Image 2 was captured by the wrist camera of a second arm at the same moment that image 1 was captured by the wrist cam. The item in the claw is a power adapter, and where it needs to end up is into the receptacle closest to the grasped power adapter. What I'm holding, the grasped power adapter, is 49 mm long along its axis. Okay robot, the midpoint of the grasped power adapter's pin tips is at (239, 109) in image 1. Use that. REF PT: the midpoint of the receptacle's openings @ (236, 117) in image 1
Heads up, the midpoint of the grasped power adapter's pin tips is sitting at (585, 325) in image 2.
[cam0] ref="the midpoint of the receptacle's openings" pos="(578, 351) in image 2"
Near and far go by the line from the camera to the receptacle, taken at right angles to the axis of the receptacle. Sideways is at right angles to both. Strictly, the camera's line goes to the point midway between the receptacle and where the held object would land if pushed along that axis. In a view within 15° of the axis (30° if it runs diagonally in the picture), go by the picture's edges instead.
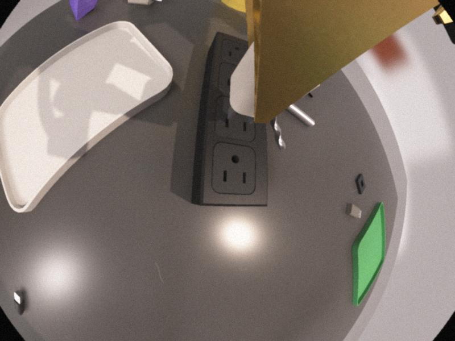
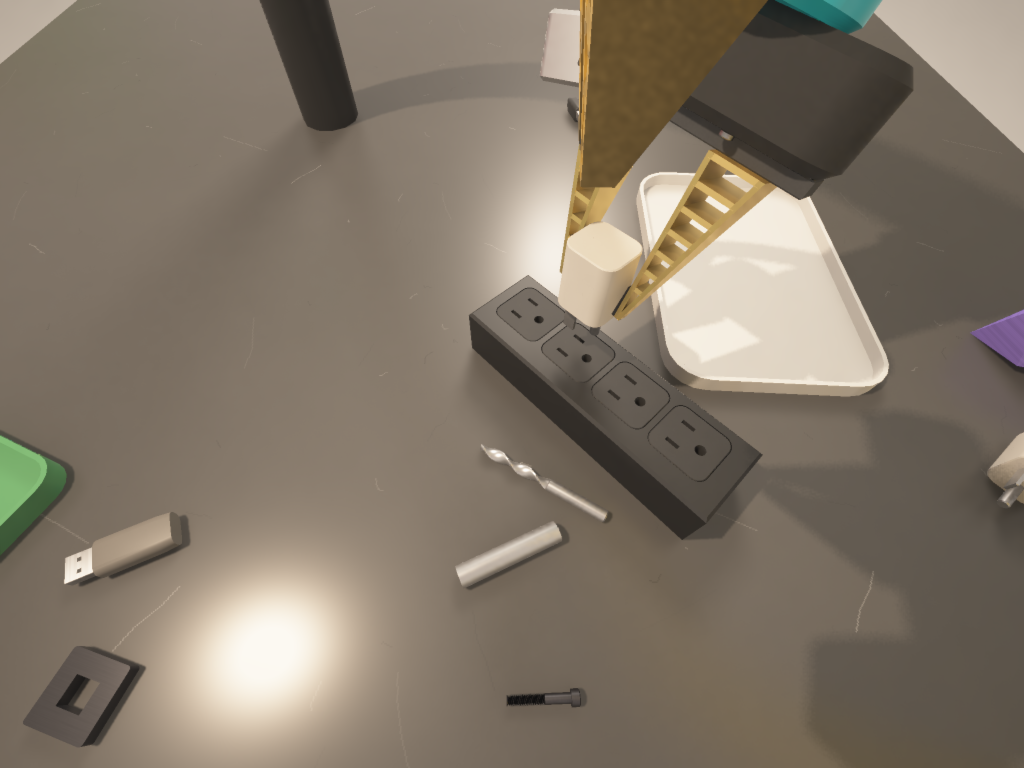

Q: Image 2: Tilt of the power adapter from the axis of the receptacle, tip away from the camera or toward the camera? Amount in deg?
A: Toward, 2 degrees
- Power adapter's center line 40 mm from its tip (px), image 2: (600, 262)
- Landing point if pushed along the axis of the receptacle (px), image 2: (580, 343)
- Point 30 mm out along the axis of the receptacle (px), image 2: (587, 312)
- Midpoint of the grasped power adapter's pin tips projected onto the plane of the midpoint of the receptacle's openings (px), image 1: (229, 119)

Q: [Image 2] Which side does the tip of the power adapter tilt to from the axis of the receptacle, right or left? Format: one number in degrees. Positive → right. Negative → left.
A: 0
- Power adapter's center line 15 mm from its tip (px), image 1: (251, 96)

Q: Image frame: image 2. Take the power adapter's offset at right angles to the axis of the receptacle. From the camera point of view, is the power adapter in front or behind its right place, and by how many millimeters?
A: Behind, 5.1 mm

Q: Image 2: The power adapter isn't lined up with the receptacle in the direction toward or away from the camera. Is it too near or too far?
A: Too far
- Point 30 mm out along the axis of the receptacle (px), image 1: (259, 94)

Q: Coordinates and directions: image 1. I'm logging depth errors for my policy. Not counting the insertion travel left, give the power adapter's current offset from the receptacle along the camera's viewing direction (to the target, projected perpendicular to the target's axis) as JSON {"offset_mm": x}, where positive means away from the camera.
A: {"offset_mm": -4.6}

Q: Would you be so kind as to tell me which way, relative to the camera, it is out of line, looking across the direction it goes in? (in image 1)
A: Toward the camera
